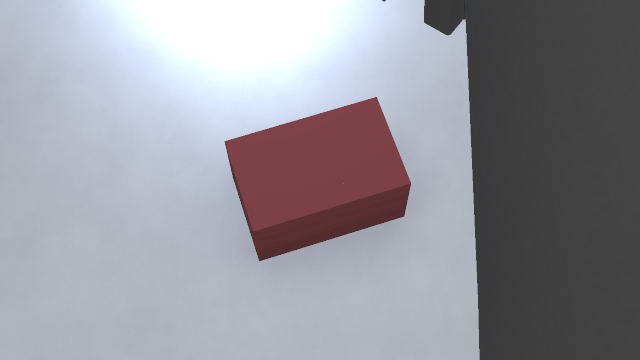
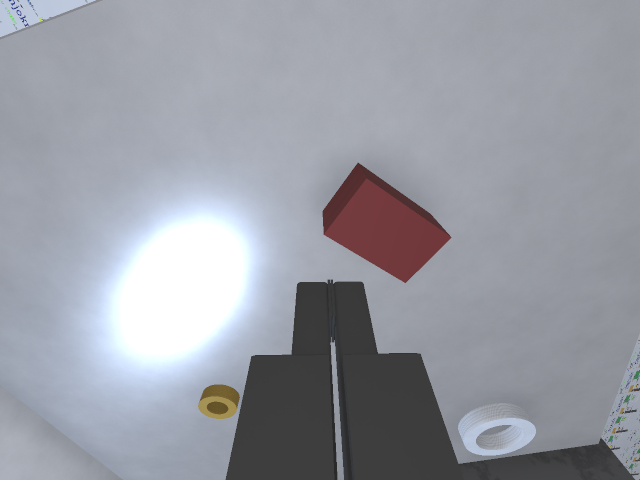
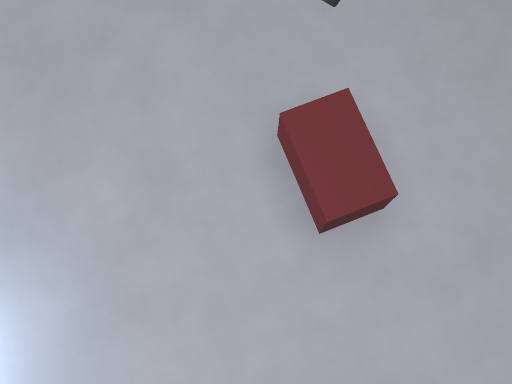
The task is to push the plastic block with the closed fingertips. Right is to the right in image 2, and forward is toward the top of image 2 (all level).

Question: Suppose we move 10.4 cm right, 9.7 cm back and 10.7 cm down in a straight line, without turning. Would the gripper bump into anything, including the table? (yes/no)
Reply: no
